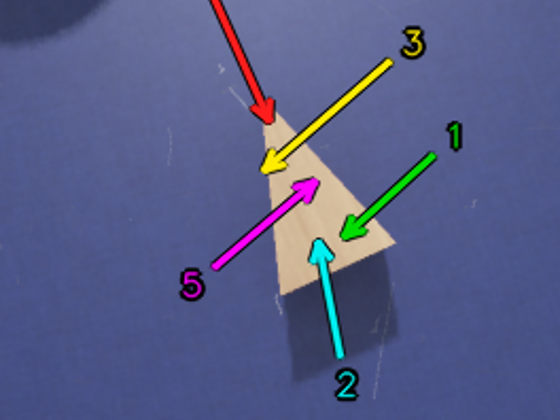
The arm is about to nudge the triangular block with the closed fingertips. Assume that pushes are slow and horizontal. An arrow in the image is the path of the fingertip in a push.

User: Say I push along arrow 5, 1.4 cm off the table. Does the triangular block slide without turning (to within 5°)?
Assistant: No
